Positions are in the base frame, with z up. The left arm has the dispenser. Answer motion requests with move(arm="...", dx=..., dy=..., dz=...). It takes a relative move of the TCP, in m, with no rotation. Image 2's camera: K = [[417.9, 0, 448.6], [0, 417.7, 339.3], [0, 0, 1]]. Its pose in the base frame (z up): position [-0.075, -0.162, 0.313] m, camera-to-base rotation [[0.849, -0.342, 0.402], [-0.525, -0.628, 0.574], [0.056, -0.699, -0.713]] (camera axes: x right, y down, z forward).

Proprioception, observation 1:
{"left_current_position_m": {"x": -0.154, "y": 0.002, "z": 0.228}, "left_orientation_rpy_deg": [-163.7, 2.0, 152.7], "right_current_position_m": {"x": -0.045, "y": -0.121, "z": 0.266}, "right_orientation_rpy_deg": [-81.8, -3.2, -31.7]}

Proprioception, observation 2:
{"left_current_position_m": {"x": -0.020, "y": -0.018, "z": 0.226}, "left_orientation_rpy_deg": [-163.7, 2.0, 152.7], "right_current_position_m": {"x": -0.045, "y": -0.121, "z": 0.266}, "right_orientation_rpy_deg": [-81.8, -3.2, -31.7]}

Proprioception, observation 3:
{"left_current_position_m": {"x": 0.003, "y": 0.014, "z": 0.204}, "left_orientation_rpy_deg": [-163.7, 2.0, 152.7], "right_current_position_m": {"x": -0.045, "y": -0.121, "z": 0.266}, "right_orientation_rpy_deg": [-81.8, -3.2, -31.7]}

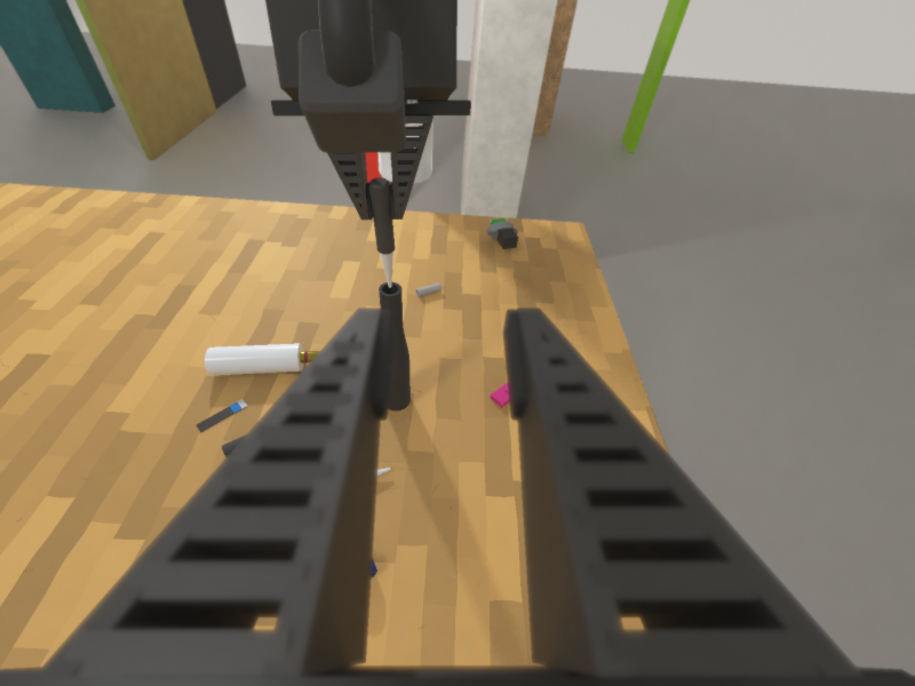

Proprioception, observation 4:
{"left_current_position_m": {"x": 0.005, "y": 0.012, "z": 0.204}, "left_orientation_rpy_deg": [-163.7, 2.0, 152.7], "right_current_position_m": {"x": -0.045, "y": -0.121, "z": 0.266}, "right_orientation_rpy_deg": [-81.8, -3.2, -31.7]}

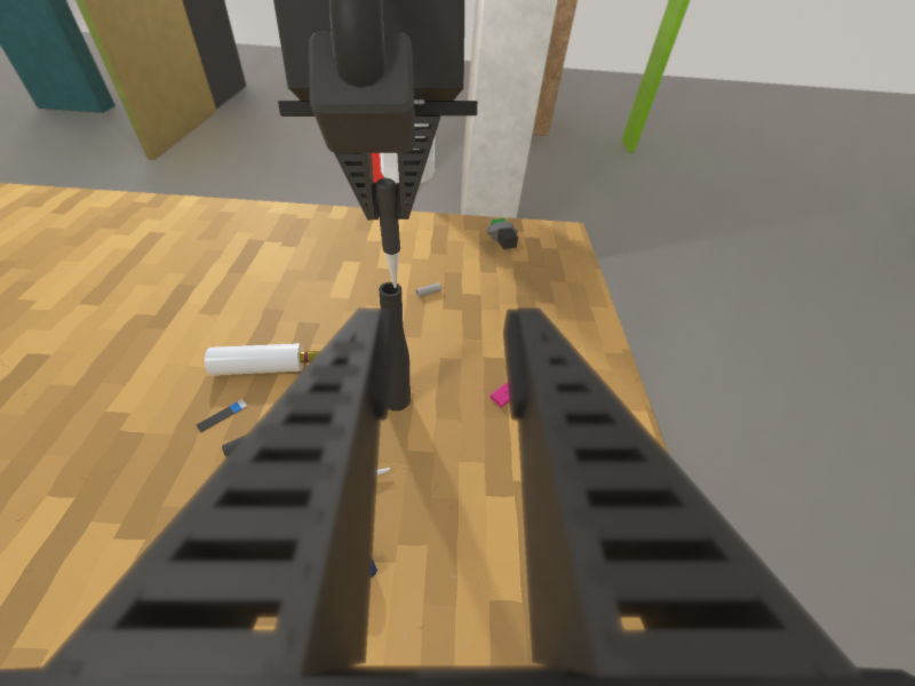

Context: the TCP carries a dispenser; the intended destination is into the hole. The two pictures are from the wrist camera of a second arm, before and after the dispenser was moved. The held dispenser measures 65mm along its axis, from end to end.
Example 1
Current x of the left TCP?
0.005
